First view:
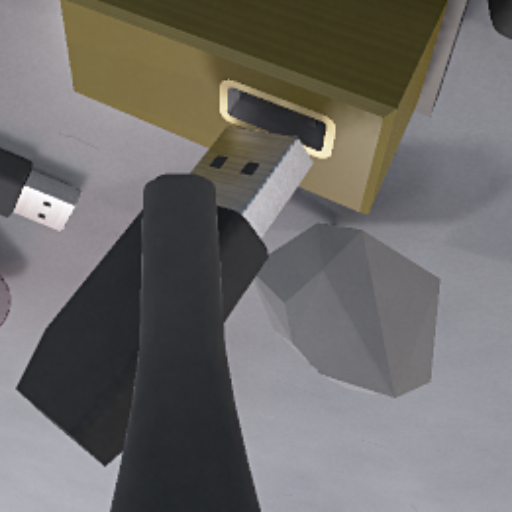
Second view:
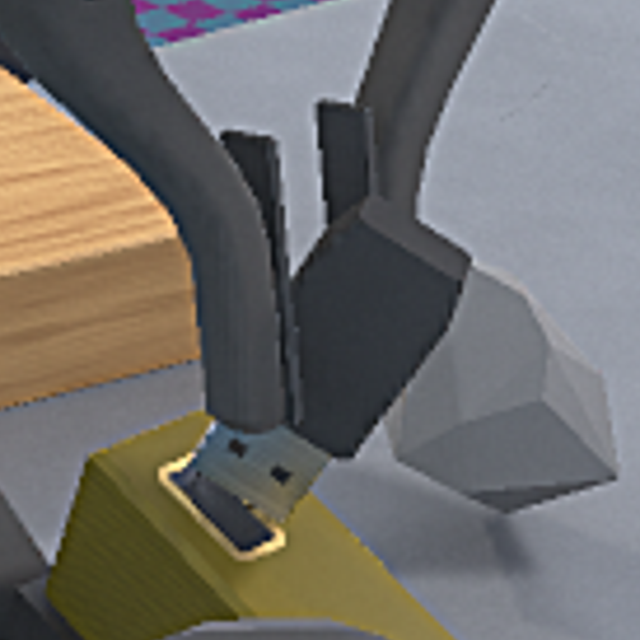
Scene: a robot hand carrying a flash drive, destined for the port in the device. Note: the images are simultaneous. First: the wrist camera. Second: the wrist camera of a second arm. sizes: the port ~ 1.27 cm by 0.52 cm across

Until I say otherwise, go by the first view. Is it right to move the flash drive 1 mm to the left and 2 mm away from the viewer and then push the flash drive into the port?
No. That move goes the wrong way. Swing the flash drive's tail end 4.5 degrees to the right and 11.7 degrees toward the viewer, pivoting on its leading end. Roll it 31.3 degrees clockwise, as seen from its tail end. Move the flash drive 1 mm to the left and 2 mm toward the viewer. Then push it straight in.

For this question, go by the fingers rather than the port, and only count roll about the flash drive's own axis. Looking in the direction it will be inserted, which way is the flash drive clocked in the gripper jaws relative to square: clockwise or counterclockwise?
Counterclockwise

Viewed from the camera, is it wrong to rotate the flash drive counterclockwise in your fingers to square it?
Yes
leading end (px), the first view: (269, 143)
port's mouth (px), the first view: (275, 118)
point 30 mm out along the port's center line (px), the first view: (144, 327)
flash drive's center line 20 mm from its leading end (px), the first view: (169, 277)
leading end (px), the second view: (239, 484)
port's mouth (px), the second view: (221, 506)
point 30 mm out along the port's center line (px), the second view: (298, 298)
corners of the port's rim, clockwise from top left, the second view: (165, 475), (202, 459), (277, 538), (241, 554)
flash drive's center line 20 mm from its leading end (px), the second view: (330, 357)
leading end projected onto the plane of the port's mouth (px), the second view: (234, 497)
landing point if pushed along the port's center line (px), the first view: (276, 131)

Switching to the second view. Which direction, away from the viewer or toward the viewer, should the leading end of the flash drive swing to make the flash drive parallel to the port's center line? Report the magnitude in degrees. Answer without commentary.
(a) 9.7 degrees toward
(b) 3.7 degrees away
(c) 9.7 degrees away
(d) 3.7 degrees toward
b

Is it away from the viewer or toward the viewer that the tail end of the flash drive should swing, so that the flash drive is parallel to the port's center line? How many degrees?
3.7 degrees toward
